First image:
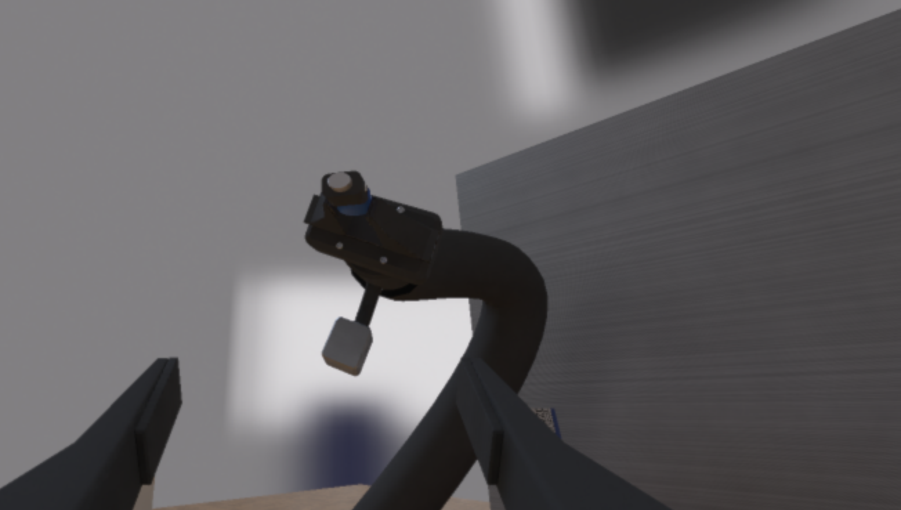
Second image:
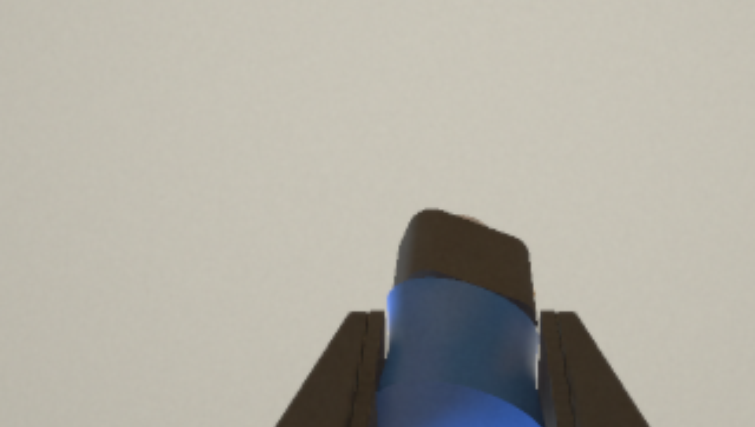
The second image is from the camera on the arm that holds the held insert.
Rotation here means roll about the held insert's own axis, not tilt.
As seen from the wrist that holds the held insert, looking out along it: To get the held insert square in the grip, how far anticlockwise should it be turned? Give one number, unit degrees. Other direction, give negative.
22
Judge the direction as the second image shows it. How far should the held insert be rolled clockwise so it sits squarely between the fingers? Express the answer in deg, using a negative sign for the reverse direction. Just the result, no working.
-22
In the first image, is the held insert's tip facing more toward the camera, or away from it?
Toward
